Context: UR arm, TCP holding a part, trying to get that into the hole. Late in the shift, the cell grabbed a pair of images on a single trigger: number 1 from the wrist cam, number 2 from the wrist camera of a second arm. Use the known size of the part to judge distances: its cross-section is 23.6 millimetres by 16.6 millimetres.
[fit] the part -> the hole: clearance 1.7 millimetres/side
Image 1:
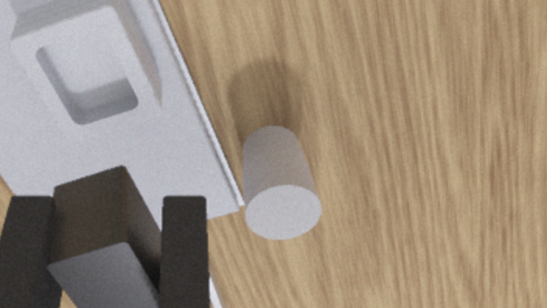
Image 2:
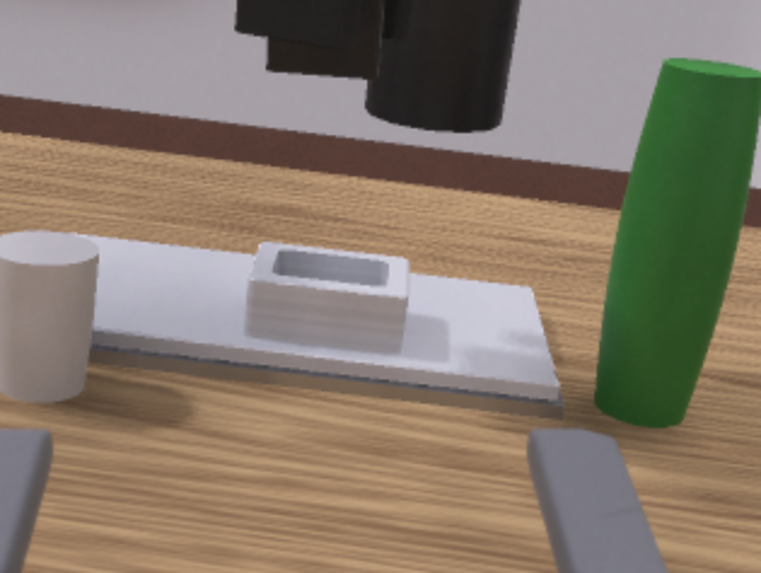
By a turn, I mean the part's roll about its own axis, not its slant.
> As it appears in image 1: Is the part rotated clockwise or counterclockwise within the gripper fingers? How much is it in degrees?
19 degrees counterclockwise

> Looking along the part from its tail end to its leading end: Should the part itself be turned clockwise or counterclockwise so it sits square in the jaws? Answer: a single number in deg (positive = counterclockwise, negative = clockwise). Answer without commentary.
-19

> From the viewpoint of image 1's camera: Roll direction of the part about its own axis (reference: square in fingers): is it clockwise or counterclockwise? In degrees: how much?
19 degrees counterclockwise

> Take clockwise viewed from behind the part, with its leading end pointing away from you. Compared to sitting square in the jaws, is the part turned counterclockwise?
yes

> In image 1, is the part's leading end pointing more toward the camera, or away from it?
away
